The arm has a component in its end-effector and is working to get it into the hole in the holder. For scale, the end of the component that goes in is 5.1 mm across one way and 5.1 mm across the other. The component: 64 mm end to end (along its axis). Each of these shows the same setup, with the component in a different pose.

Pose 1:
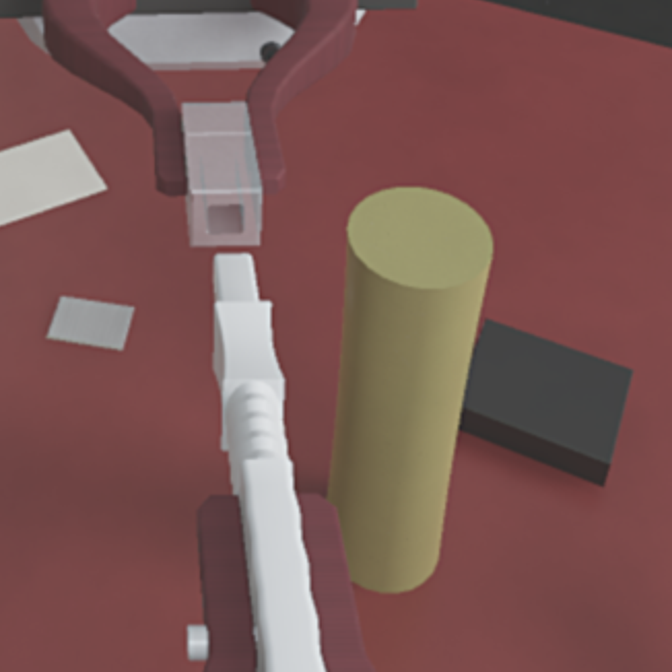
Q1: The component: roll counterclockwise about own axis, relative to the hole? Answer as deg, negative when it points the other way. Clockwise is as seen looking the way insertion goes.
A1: 0
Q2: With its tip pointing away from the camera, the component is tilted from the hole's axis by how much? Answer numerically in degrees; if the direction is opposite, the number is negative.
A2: 0

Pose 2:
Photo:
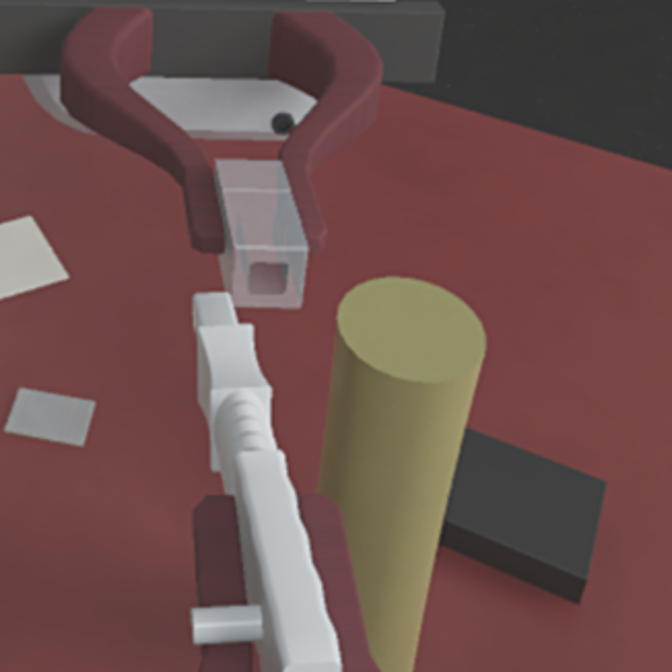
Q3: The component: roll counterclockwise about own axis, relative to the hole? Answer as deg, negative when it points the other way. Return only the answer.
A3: 4
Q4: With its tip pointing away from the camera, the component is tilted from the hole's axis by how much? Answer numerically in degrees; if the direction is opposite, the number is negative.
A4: 5

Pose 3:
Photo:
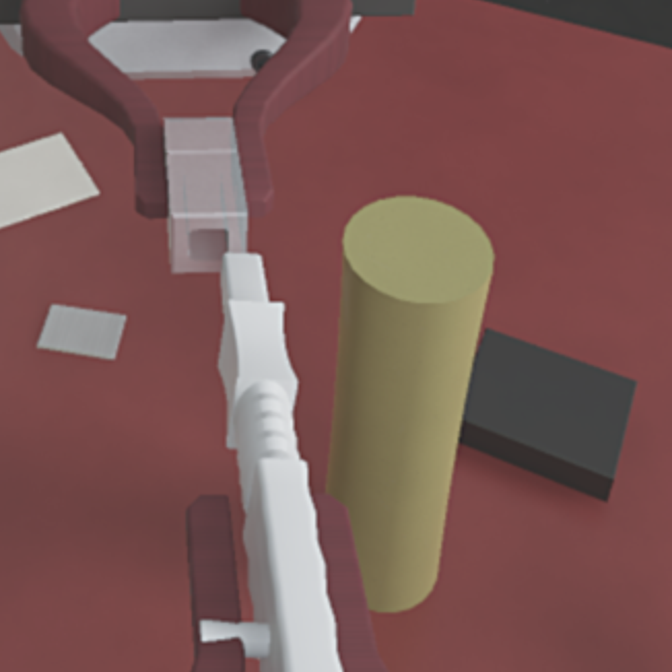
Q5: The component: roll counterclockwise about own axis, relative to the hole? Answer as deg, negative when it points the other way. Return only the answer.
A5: -6
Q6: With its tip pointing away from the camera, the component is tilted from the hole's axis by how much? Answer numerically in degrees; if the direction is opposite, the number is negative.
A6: 0

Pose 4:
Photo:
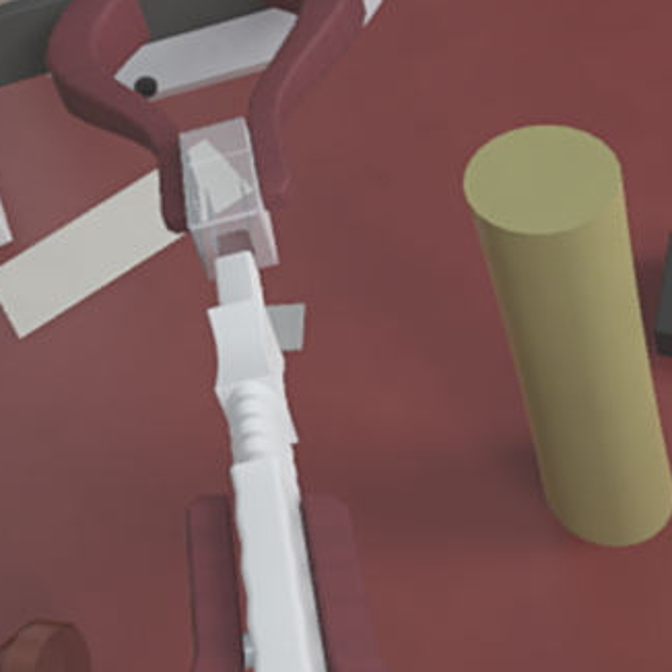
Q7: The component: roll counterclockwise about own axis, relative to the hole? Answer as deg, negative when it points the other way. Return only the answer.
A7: 0
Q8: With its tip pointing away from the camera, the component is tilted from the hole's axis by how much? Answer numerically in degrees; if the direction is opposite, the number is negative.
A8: 0

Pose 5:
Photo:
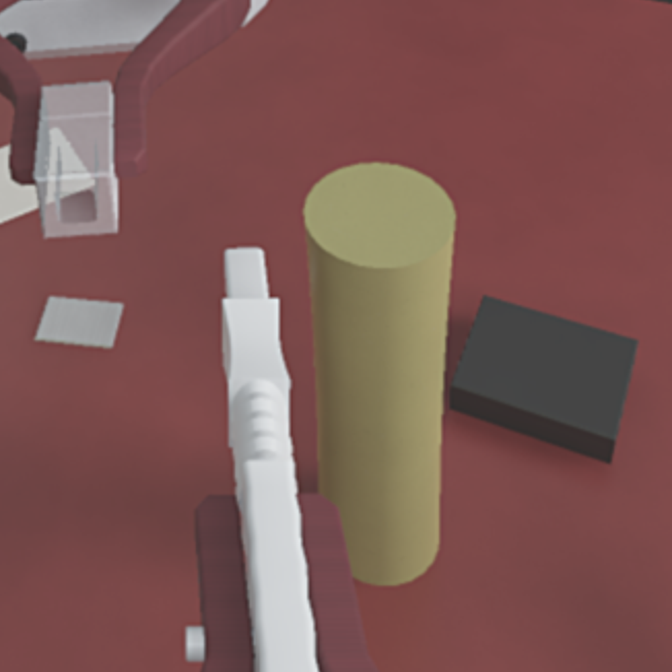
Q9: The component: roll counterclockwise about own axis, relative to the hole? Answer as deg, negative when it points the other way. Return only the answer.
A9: -3
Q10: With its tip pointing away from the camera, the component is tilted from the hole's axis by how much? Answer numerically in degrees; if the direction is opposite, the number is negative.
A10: -1

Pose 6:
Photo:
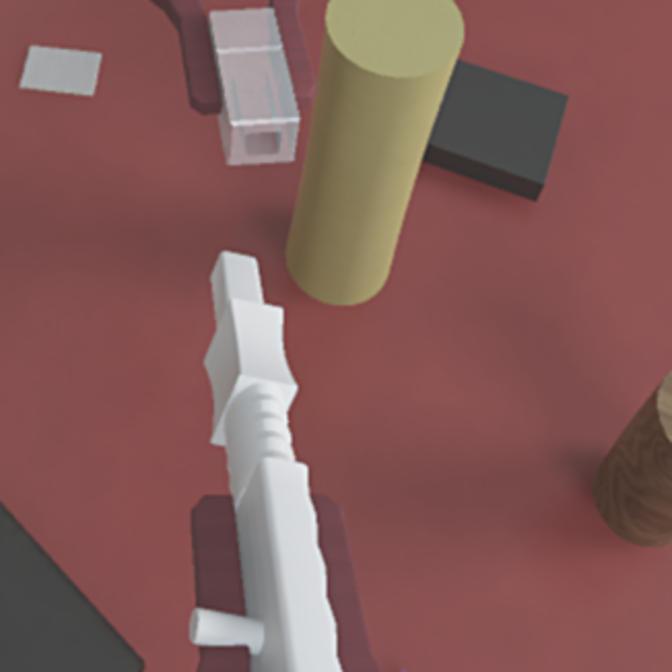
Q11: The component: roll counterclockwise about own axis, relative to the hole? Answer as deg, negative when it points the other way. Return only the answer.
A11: -17
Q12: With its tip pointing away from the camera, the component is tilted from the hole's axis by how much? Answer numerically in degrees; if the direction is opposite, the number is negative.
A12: 17

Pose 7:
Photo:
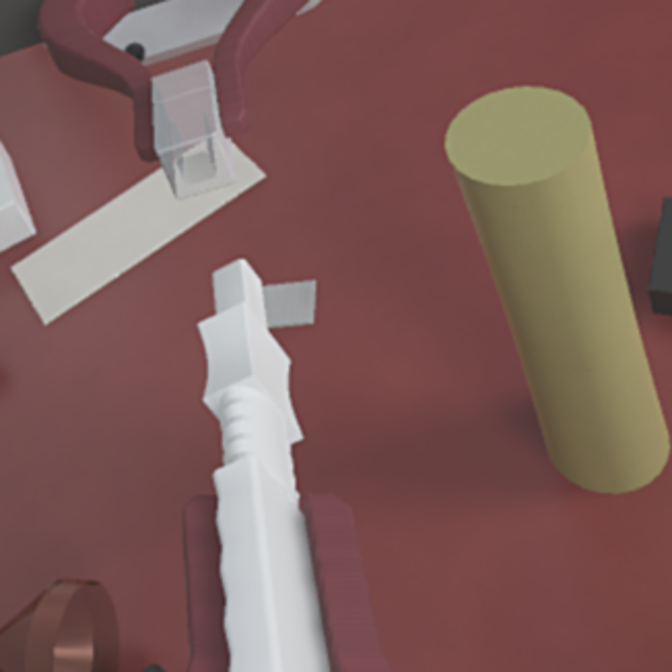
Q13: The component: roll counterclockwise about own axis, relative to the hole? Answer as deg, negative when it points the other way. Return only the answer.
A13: 12
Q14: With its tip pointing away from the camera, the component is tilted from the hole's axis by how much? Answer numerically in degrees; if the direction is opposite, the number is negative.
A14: 2

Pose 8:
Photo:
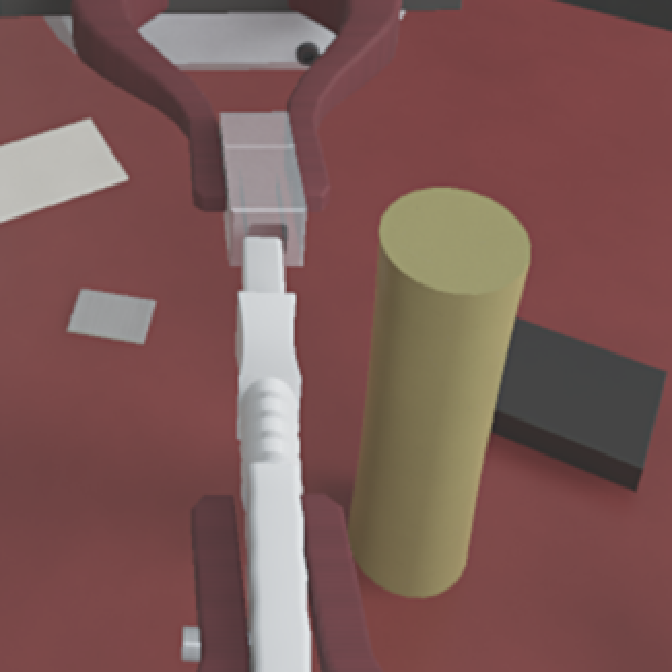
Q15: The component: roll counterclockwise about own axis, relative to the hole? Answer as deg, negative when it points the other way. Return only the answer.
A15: 0
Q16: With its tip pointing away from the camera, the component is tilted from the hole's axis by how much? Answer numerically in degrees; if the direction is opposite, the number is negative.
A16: -3
